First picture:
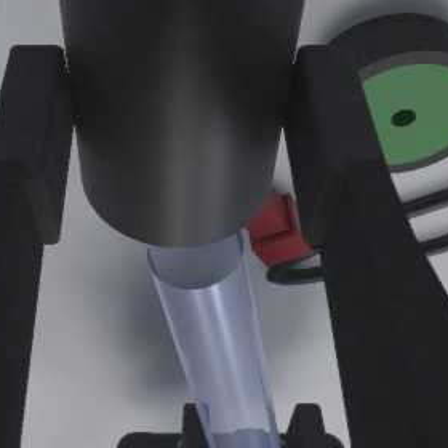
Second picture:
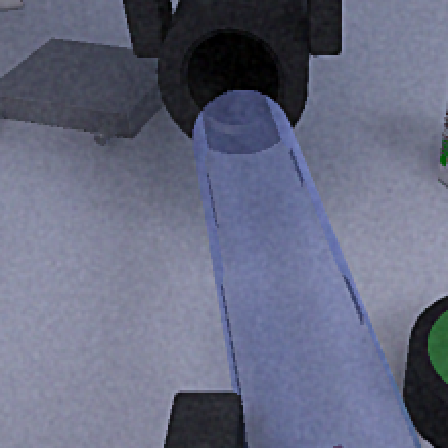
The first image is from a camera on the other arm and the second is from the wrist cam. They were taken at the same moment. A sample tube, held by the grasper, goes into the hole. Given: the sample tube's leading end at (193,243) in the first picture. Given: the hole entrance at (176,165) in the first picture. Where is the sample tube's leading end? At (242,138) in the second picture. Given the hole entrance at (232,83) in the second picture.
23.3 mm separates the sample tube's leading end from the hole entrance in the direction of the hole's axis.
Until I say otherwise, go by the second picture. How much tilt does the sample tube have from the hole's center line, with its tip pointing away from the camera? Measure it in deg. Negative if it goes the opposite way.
6.9
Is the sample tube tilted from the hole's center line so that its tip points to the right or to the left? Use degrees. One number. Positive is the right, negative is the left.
-9.8
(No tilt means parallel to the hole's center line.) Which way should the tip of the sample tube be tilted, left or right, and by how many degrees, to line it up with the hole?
Right, 9.8 degrees
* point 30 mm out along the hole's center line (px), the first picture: (173,265)
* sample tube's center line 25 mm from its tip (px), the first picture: (212,316)
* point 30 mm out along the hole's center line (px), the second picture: (219,153)
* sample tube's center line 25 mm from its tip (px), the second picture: (258,198)
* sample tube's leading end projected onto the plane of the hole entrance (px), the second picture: (250,86)
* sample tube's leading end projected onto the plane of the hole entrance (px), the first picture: (198,163)
